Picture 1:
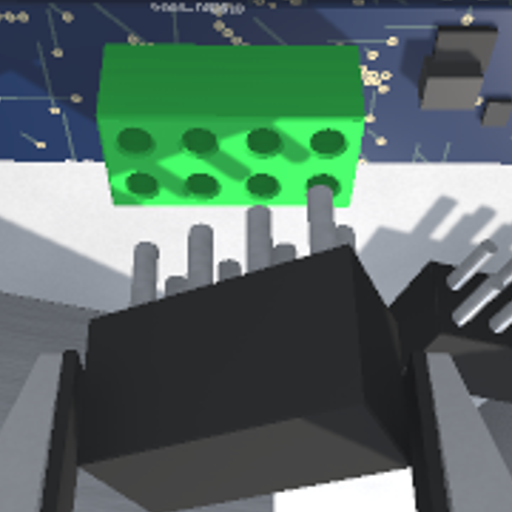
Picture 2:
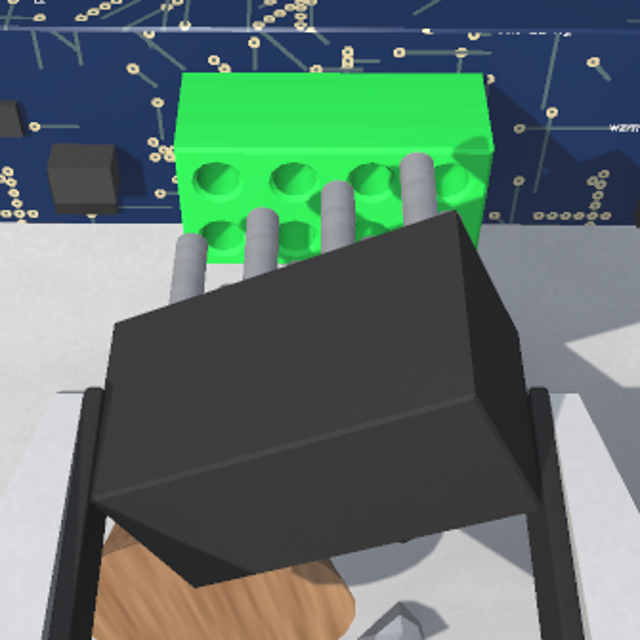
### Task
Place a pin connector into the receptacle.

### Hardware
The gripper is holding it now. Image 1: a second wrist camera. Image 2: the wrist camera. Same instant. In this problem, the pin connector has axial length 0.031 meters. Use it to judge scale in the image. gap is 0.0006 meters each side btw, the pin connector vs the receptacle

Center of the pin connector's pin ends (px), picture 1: (243, 241)
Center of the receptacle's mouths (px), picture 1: (231, 166)
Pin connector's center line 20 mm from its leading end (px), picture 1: (244, 376)
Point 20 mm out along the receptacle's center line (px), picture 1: (229, 294)
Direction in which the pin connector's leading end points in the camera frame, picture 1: [-0.01, -0.85, 0.53]
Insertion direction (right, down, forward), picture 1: [0.00, -0.86, 0.51]
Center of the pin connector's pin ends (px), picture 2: (317, 233)
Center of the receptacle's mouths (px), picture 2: (332, 211)
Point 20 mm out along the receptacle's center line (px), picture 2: (334, 354)
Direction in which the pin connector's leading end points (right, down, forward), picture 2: [0.01, -0.79, 0.61]
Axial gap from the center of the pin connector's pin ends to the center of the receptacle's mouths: 8.4 mm
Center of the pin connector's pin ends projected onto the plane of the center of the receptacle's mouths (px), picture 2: (317, 177)
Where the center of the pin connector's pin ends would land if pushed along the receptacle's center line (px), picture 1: (243, 191)
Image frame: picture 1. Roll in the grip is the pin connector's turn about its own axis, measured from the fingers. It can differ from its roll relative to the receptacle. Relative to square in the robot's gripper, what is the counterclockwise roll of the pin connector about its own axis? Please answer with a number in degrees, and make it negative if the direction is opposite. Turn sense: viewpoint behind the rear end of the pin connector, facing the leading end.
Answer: +25
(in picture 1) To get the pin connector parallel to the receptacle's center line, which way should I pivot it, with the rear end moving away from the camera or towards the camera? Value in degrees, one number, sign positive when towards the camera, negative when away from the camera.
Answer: -1
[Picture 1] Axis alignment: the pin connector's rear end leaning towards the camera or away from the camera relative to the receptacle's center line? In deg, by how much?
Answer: 1° towards
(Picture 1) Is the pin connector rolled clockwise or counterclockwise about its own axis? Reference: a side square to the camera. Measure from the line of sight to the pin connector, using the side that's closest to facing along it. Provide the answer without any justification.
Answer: Counterclockwise
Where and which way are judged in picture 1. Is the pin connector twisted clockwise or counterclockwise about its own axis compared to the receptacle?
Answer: Counterclockwise
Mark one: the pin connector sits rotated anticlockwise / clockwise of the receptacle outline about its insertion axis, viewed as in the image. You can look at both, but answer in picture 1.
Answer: anticlockwise
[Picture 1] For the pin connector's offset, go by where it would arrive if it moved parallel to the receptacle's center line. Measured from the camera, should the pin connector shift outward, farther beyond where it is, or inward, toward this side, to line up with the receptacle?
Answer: Inward
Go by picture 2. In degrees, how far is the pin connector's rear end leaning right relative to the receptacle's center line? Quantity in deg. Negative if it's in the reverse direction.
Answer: 0
